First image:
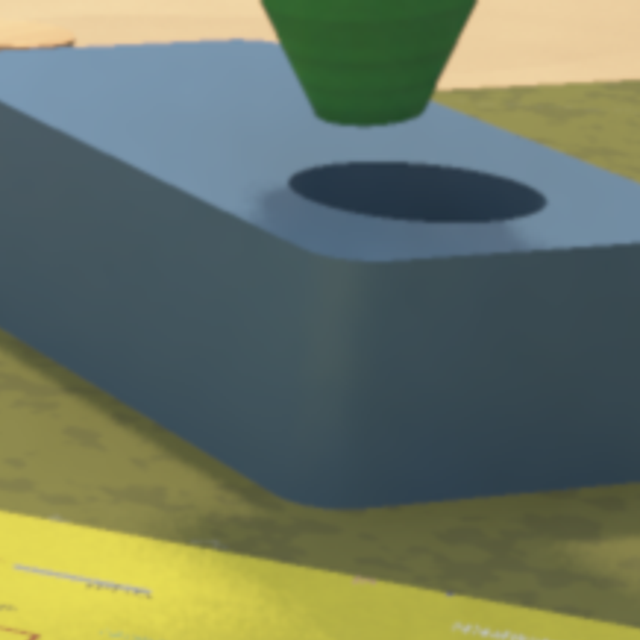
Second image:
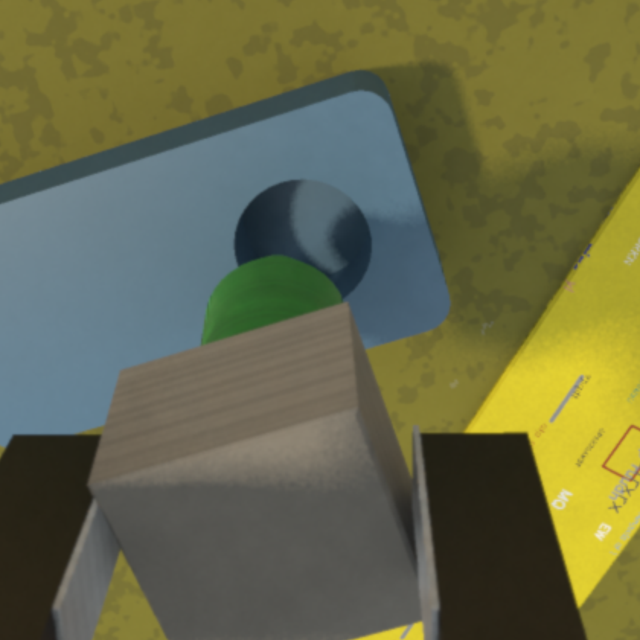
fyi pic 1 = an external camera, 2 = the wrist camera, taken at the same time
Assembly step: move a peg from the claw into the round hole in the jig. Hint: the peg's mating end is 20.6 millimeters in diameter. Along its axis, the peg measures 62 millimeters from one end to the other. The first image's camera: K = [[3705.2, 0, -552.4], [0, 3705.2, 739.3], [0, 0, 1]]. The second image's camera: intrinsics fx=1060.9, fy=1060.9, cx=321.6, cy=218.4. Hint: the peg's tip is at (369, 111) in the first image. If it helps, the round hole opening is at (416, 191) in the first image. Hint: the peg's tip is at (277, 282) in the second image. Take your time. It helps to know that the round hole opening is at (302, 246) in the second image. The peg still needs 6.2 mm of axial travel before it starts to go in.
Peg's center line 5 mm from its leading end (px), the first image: (369, 55)
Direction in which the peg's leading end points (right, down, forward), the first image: [0.10, 0.90, 0.43]
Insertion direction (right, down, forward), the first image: [-0.02, 0.92, 0.38]
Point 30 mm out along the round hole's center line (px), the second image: (292, 315)
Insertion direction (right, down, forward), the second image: [0.03, -0.28, 0.96]
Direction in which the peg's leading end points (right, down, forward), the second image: [-0.02, -0.40, 0.92]
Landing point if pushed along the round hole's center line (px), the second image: (279, 269)
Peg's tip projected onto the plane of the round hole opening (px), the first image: (361, 180)
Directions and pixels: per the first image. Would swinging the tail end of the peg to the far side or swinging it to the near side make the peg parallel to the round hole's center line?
Far side
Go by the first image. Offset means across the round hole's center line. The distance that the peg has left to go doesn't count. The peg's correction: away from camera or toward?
Toward the camera.
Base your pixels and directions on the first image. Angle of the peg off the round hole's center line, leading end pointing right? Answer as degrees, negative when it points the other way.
6
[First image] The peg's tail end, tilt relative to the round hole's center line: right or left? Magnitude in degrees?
Left, 6°
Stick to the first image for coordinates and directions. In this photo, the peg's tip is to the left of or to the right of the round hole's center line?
Left
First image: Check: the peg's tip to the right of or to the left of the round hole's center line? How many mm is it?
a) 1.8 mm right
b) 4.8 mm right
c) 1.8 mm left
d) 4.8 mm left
d
